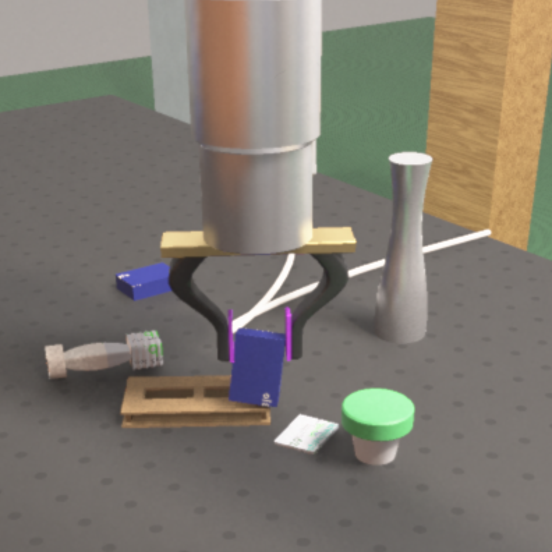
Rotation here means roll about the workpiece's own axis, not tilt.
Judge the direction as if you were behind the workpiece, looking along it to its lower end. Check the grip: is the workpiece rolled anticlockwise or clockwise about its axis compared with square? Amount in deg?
8 degrees clockwise

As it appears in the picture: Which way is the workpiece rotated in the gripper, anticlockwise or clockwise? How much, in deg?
8 degrees clockwise

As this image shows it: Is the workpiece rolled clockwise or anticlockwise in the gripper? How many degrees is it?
8 degrees clockwise
